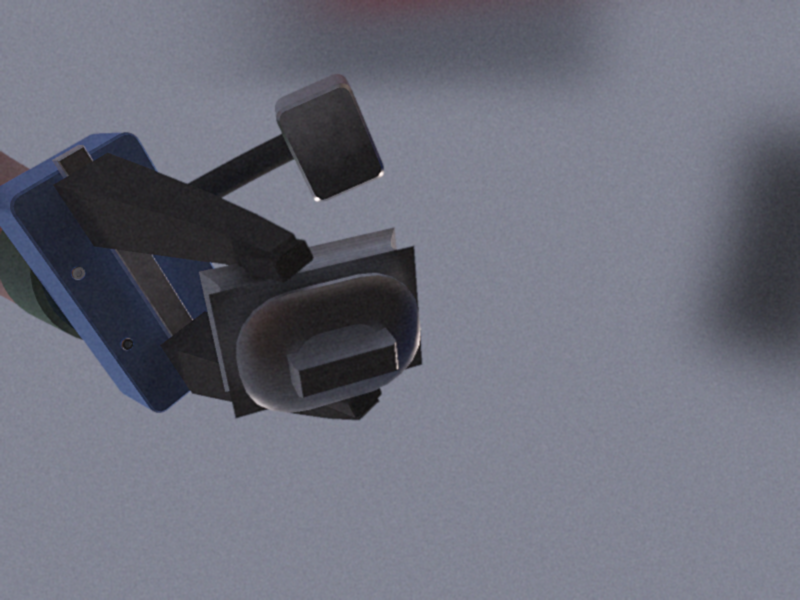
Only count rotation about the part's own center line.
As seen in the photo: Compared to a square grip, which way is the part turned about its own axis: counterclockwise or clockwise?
clockwise
